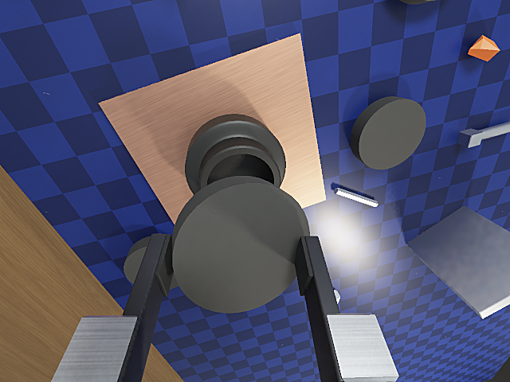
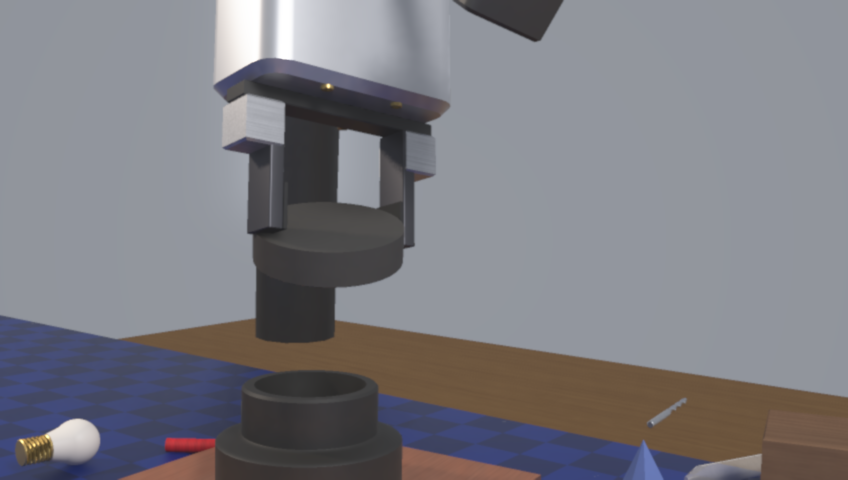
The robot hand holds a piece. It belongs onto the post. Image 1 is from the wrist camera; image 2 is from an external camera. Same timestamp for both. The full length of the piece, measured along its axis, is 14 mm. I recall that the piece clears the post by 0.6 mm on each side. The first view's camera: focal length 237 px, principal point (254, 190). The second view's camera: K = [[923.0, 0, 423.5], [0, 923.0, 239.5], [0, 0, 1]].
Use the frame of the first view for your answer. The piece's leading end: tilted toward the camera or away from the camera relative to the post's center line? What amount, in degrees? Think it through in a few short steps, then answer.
Leading end at (238, 237)
10 mm back along its center line: (244, 247)
If it were straight, that would be at (241, 252)
The difference has a component of 3.3 px toward the camera
At about 1.66 px/mm, that's 3.3 / 1.66 = 2.0 mm
Its tail end leans asin(2.0 / 10) = 12° that way, so its leading end points away from the camera
Final answer: 12° away

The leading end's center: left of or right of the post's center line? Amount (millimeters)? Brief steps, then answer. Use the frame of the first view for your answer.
Leading end at (238, 237), post at (241, 185)
Gap along the axis ≈ 50.3 mm
Pushed straight on, it lands at (229, 187)
Its miss has a component of 12.1 px left
Scale that way ≈ 1.52 px/mm
Offset = 12.1 / 1.52 = 8.0 mm
Final answer: 8.0 mm left

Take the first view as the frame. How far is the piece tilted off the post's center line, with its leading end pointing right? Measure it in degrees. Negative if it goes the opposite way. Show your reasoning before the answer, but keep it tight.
Leading end at (238, 237)
10 mm back along its center line: (244, 247)
If it were straight, that would be at (241, 252)
The difference has a component of 4.4 px right
At about 2.28 px/mm, that's 4.4 / 2.28 = 1.9 mm
Its tail end leans asin(1.9 / 10) = 11° that way, so its leading end points left
Final answer: -11
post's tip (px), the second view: (310, 383)
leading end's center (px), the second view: (328, 258)
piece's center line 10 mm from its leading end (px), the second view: (328, 235)
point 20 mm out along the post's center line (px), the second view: (311, 334)
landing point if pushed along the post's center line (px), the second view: (326, 381)

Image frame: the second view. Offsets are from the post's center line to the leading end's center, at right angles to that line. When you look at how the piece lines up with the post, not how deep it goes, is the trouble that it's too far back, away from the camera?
Yes

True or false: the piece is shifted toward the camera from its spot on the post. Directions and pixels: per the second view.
False
